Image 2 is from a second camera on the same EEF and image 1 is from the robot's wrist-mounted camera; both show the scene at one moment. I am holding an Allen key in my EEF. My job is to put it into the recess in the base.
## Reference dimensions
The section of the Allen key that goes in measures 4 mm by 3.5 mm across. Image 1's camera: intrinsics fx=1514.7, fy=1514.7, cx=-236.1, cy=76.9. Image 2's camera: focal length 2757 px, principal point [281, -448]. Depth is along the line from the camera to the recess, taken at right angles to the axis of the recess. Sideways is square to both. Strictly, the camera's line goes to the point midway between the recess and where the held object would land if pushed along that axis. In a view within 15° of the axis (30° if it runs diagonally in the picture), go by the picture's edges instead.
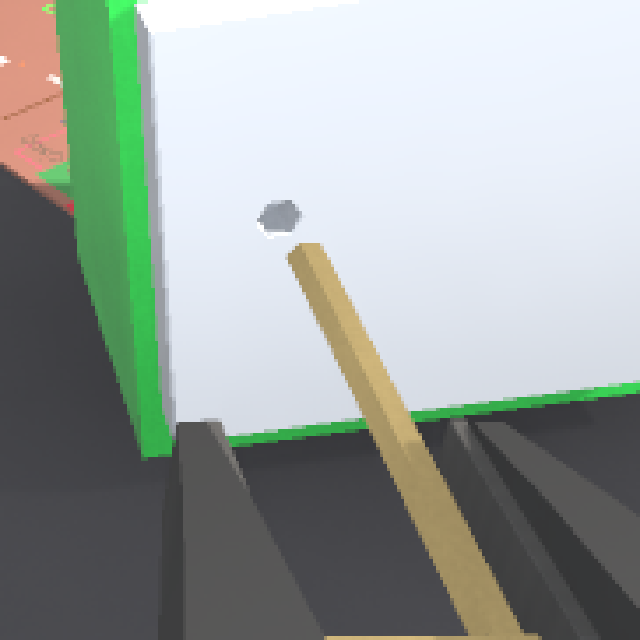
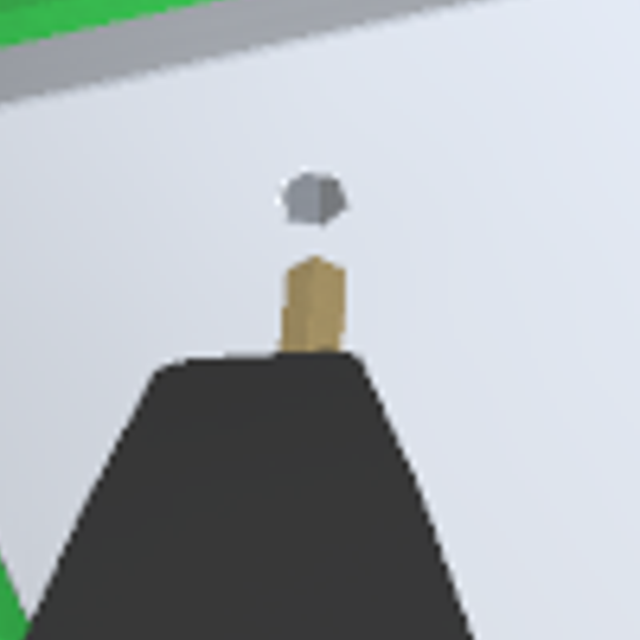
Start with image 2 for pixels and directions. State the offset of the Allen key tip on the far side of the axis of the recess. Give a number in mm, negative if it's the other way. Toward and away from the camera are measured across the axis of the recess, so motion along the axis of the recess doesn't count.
1
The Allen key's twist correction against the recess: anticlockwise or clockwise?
The twist correction is anticlockwise.
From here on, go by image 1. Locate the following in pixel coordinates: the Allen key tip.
[305, 254]
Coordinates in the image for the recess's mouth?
[279, 218]
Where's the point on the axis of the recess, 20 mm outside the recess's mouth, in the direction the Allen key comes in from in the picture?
[346, 339]
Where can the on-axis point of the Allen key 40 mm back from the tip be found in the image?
[470, 583]
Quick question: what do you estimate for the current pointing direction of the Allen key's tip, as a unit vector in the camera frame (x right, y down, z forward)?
[-0.01, -0.52, 0.85]
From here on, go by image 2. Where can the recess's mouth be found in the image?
[312, 200]
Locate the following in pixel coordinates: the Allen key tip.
[316, 278]
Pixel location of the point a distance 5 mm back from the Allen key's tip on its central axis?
[312, 336]
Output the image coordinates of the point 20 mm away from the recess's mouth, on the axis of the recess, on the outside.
[316, 431]
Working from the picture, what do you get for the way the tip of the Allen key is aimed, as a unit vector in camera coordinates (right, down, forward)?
[0.07, -0.45, 0.89]
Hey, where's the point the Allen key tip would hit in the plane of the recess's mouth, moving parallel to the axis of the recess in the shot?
[315, 206]
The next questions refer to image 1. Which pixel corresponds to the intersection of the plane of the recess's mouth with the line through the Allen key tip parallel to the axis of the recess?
[284, 217]
